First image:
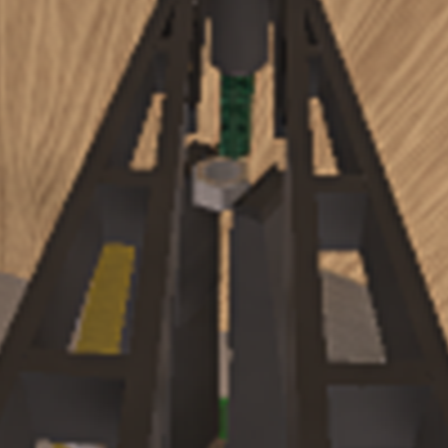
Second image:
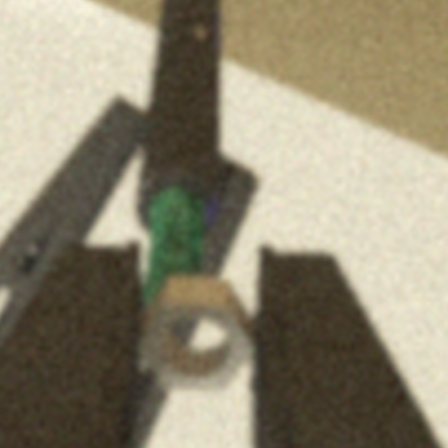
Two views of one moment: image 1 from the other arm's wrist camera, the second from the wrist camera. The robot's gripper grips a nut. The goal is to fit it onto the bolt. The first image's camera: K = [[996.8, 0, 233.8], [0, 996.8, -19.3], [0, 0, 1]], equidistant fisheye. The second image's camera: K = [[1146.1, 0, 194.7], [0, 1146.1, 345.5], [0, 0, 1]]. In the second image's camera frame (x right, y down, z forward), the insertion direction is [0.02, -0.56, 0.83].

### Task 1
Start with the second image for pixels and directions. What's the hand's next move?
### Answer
Tilt the nut's tail end 3.2° to the right, pivoting on its leading end. Shift the nut 3 mm to the left and 1 mm further from the camera. Then guide it straight on.
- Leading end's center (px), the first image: (222, 170)
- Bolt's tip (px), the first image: (234, 151)
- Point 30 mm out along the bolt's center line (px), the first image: (230, 282)
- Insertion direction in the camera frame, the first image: [0.03, -0.92, -0.40]
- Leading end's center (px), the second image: (198, 319)
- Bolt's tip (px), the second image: (172, 293)
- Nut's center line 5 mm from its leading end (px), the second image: (194, 348)
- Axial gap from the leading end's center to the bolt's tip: 5 mm
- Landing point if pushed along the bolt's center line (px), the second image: (199, 290)
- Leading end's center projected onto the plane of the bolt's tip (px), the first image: (222, 146)
